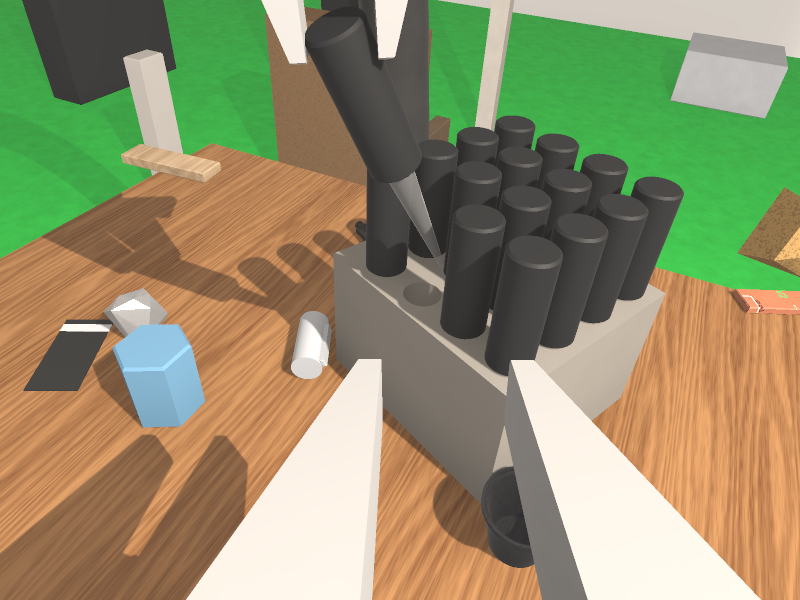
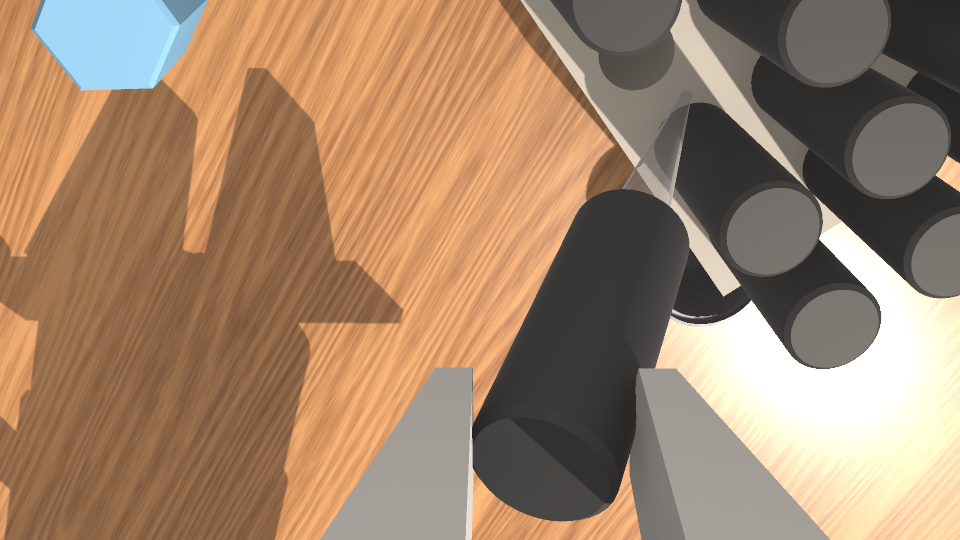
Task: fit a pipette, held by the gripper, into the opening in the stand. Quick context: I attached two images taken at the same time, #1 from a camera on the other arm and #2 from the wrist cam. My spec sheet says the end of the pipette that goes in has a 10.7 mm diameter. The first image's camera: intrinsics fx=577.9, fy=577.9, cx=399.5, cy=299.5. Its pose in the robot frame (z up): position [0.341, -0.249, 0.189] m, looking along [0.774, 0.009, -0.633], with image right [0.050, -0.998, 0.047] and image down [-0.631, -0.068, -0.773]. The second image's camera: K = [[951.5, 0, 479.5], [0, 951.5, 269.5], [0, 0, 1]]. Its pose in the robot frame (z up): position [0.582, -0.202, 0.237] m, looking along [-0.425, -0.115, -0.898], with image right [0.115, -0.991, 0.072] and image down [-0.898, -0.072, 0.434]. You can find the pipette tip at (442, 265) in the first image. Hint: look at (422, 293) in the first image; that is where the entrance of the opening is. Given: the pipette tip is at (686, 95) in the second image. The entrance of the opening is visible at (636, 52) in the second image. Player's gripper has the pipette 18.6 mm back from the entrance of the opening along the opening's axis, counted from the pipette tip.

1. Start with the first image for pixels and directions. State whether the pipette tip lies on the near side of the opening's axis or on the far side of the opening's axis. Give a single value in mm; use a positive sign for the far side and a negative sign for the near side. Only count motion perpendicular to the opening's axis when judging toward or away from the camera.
-3
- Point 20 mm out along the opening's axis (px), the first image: (425, 256)
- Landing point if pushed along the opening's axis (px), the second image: (664, 72)
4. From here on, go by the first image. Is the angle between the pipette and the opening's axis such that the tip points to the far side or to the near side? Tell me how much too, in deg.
14.7° to the far side
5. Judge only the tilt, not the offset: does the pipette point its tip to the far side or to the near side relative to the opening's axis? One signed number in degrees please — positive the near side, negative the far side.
-14.7
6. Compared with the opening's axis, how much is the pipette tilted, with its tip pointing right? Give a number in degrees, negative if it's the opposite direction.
21.1
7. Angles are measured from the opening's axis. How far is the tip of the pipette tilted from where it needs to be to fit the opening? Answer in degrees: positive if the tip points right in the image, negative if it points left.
+21.1°
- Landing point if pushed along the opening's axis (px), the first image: (438, 300)
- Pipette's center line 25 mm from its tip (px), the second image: (664, 151)
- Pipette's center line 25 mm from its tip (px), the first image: (423, 224)
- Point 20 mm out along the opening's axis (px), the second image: (658, 75)
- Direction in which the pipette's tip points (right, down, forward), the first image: [0.34, 0.59, 0.73]
